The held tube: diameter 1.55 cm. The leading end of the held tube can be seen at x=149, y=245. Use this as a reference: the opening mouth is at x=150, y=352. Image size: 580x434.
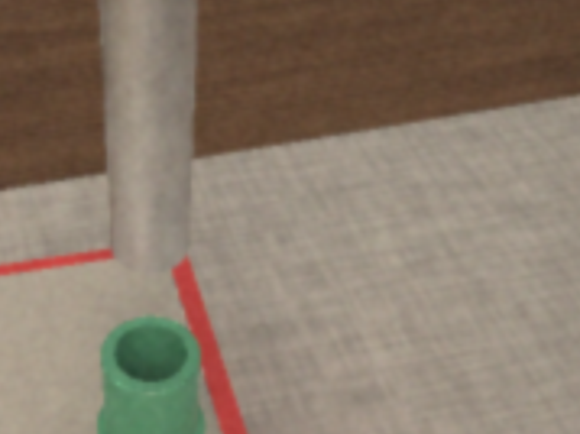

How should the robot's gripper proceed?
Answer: It's lined up and straight, so guide it straight in.
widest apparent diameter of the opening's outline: 73 px
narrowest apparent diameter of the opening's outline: 57 px
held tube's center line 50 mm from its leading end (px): x=148, y=22
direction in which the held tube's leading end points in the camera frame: [0.04, 0.68, 0.73]
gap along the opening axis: 33.8 mm
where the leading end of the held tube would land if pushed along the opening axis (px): x=150, y=353
